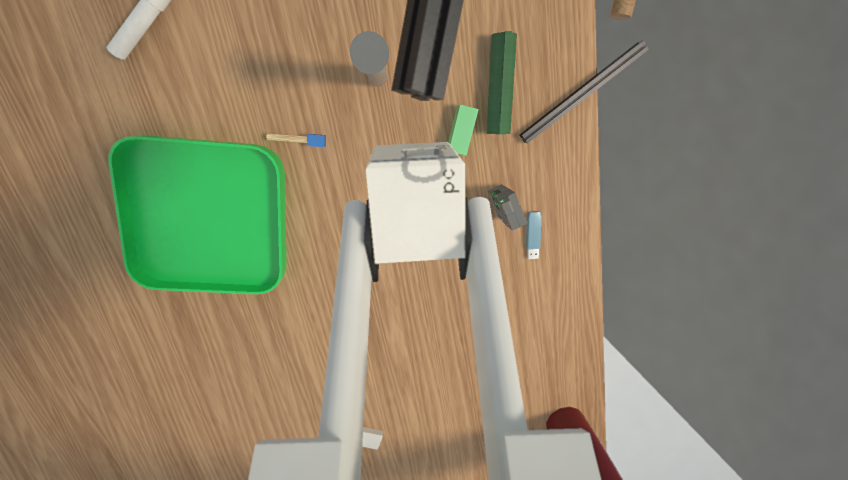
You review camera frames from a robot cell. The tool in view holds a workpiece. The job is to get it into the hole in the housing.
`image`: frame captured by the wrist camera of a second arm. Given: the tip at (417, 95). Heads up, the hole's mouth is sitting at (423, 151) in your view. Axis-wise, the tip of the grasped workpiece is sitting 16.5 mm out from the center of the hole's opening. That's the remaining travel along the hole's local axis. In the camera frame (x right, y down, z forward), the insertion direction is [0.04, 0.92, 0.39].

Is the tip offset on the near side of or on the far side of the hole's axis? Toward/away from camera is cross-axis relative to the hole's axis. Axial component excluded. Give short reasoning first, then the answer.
Tip at (417, 95), hole at (423, 151)
Gap along the axis ≈ 16.5 mm
Pushed straight in, it lands at (420, 159)
Its miss has a component of 7.4 px to the near side
Scale that way ≈ 0.65 px/mm
Offset = 7.4 / 0.65 = 11.4 mm
=> Near side
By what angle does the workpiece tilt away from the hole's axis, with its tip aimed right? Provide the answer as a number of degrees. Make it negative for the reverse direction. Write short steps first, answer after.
Tip at (417, 95)
10 mm back along its center line: (424, 54)
If it were straight, that would be at (415, 52)
The difference has a component of 9.5 px right
At about 3.97 px/mm, that's 9.5 / 3.97 = 2.4 mm
Its tail end leans asin(2.4 / 10) = 14° that way, so its tip points left
=> -14
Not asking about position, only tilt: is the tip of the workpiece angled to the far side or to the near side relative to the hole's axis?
Near side
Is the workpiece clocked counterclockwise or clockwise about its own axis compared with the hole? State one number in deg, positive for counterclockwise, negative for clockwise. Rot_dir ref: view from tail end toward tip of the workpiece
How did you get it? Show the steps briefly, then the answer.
Across its tip, its midline runs from (401, 89) to (432, 100)
Matched to the hole, that would run from (398, 90) to (435, 99)
So it's rolled about 31° counterclockwise
=> 31
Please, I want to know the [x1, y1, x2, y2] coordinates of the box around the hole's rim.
[404, 147, 444, 156]
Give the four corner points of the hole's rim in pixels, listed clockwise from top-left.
(404, 149), (440, 147), (444, 154), (404, 156)
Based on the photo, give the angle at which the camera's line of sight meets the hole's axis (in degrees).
80
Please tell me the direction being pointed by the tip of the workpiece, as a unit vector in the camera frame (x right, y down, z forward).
[-0.20, 0.97, 0.17]
